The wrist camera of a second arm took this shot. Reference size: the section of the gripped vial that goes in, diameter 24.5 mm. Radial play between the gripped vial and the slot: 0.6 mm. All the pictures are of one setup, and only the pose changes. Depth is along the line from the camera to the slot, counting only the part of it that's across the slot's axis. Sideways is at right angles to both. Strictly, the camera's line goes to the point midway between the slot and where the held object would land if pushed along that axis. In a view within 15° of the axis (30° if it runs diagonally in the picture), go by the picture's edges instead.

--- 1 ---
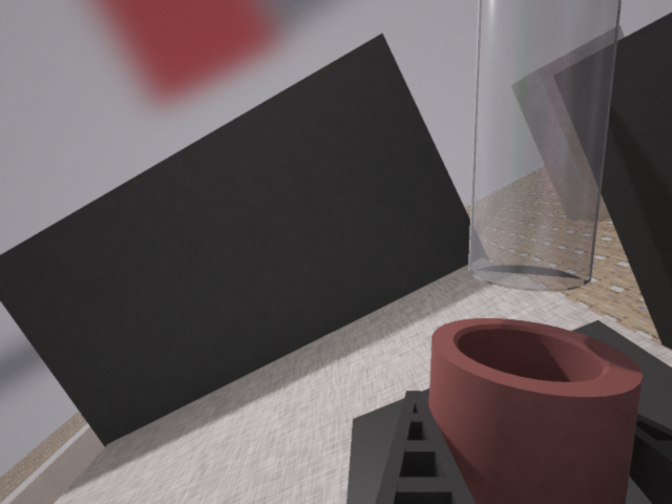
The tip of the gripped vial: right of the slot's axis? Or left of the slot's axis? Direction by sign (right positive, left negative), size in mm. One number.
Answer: -1

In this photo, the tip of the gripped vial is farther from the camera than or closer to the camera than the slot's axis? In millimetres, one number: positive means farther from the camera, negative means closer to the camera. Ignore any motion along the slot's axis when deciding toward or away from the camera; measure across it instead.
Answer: 12

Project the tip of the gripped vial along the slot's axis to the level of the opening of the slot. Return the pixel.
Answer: (521, 327)

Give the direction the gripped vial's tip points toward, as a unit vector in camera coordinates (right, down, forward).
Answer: [0.04, 0.98, 0.20]

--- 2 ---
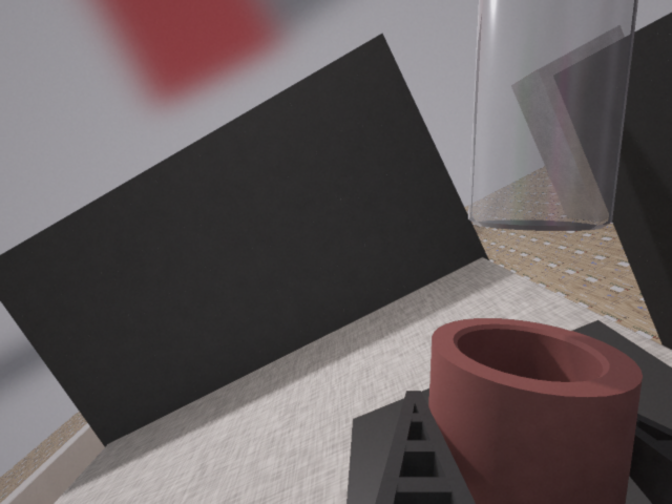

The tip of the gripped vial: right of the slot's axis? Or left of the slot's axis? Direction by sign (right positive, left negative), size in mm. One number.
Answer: 0

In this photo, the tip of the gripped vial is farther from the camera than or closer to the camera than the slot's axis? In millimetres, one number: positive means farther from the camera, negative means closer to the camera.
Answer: 2

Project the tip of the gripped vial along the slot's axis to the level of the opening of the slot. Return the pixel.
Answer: (524, 343)

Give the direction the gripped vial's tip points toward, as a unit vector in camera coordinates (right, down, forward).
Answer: [0.02, 0.98, 0.17]

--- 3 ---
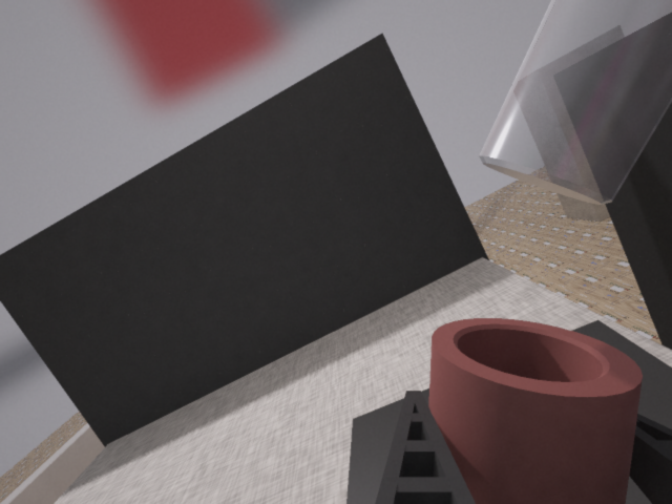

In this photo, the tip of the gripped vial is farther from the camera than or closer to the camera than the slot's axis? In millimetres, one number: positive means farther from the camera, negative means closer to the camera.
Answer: 2

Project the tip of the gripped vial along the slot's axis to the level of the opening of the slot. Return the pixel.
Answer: (524, 343)

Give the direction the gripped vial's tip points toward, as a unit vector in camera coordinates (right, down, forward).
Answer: [-0.34, 0.90, 0.29]

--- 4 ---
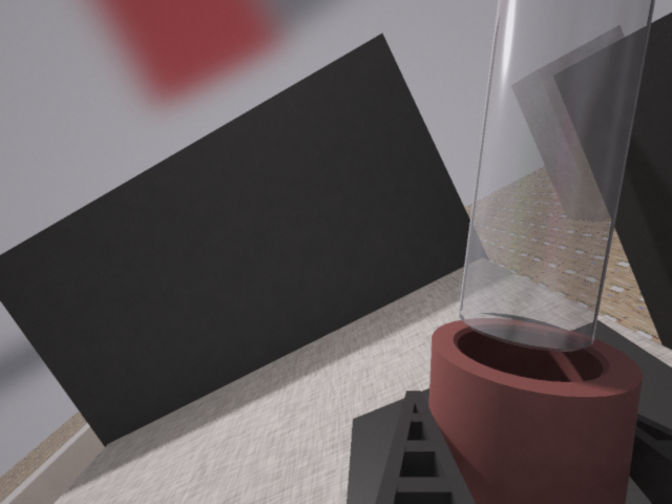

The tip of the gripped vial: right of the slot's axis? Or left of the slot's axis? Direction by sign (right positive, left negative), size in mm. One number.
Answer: -1

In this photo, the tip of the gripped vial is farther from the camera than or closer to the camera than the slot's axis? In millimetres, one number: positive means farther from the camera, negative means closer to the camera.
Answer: 2

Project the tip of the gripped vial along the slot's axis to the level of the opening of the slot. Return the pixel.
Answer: (519, 343)

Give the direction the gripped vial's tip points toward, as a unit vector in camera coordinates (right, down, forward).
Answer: [-0.08, 0.99, 0.13]

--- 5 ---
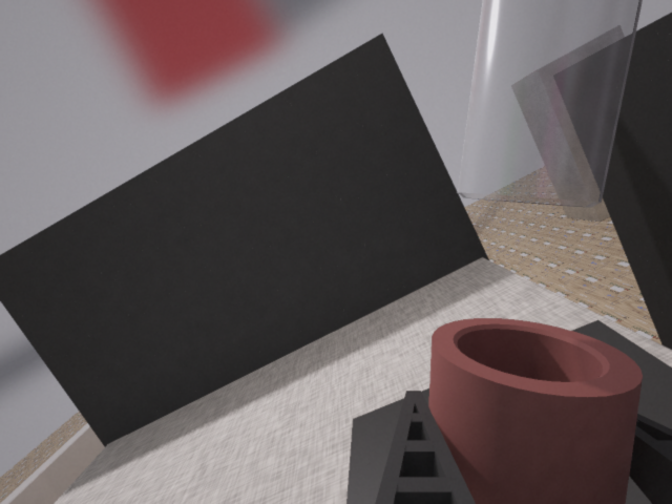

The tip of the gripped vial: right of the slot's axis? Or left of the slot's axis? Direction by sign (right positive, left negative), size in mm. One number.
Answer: -2

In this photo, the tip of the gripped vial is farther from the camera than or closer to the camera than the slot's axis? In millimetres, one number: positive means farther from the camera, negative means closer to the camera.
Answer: 0

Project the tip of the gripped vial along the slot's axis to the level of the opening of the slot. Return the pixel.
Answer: (511, 344)

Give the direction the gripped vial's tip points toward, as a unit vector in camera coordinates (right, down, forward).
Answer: [-0.07, 0.98, 0.18]
